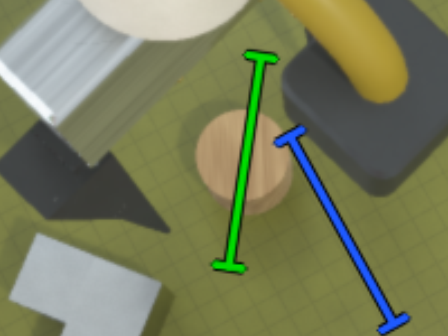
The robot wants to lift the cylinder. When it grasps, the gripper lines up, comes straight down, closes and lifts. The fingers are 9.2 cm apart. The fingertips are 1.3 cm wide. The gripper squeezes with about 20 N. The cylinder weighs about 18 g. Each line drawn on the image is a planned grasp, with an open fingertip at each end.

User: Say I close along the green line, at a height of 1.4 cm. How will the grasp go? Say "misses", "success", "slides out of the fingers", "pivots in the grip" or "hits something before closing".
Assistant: success
